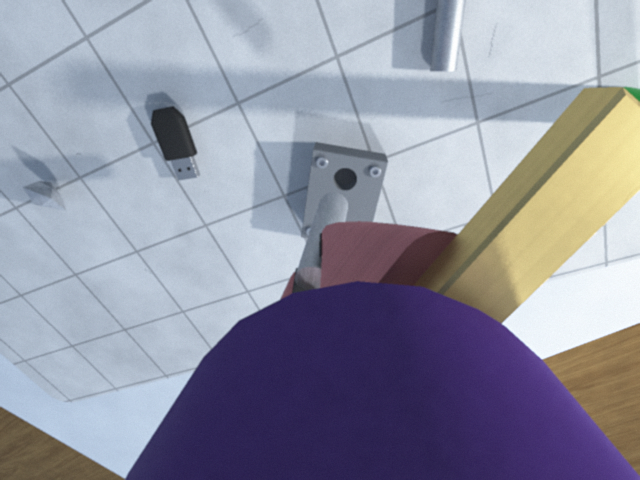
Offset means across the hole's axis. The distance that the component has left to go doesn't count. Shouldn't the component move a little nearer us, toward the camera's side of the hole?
No

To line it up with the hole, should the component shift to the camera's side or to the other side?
the other side

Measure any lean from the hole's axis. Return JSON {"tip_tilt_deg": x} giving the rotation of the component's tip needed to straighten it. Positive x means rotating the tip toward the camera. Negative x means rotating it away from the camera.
{"tip_tilt_deg": -9}

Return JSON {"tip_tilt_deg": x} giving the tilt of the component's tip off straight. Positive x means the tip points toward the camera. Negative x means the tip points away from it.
{"tip_tilt_deg": 9}

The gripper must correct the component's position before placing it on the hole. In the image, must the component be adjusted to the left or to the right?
To the right

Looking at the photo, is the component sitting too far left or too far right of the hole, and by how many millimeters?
Too far left, 4.4 mm

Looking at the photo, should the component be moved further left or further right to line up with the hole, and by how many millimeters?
Further right, 4.4 mm

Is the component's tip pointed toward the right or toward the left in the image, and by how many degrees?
Toward the right, 5°

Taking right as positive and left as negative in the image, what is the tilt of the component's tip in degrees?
5°

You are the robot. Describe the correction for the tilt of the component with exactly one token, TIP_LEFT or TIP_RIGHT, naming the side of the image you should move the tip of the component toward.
TIP_LEFT
